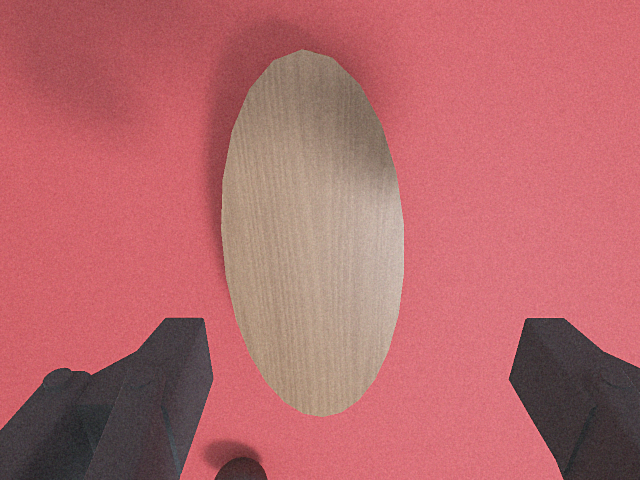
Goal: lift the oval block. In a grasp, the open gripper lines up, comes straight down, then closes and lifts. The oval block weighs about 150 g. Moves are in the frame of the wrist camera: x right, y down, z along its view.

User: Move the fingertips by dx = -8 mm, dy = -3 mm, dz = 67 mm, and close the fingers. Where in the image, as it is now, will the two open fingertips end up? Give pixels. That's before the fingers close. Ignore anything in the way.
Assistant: (236, 296) and (417, 296)

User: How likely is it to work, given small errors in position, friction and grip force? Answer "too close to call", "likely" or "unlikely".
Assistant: unlikely

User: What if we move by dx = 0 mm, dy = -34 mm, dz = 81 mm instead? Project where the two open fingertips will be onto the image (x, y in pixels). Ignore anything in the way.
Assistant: (259, 225) and (426, 225)

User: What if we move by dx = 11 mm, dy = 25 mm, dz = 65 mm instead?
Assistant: (281, 367) and (464, 367)

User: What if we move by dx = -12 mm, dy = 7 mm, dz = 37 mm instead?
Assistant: (203, 341) and (425, 342)

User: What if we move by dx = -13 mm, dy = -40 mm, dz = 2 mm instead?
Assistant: (160, 187) and (460, 187)
